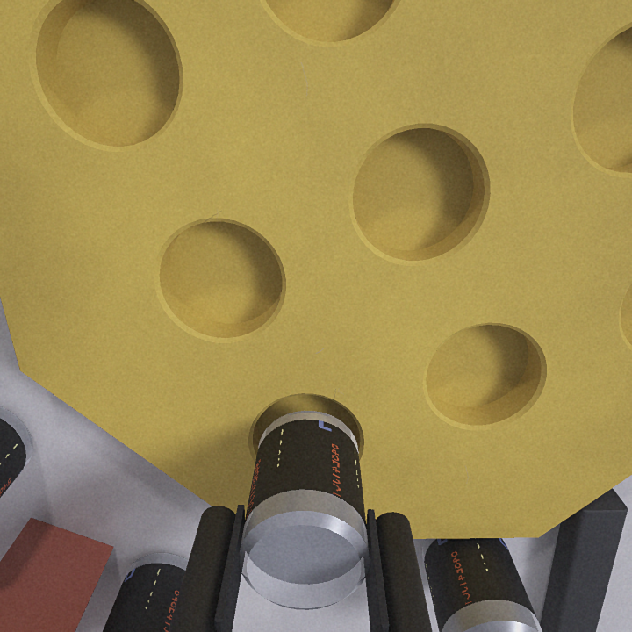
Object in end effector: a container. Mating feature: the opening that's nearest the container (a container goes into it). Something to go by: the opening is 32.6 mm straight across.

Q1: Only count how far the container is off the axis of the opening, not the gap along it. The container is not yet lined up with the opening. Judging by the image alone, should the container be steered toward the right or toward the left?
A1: Toward the left
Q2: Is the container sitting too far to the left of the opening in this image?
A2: No
